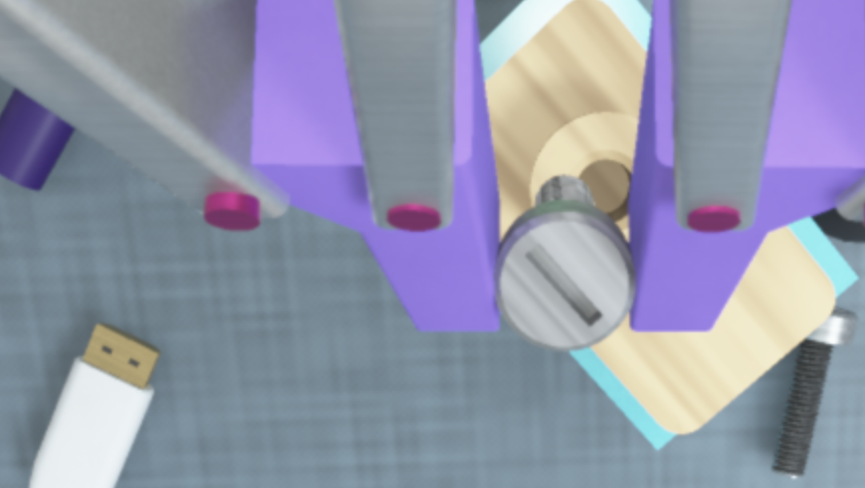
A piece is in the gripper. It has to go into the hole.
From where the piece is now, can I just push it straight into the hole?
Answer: No. Tilt the piece's back end 9° up in the image, pivoting on its leading end. Shift the piece 6.1 mm right and 0.6 mm up in the image. Then guide it straight in.
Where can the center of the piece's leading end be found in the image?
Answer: (564, 203)
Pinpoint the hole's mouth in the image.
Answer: (606, 192)
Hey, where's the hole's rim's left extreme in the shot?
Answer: (574, 192)
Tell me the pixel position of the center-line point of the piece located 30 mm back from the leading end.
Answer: (564, 265)
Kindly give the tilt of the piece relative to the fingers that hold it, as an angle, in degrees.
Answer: 37°
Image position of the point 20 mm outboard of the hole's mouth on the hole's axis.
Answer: (612, 201)
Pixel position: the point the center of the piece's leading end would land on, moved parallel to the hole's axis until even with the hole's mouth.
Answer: (563, 197)
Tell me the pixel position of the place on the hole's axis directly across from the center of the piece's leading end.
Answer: (610, 198)
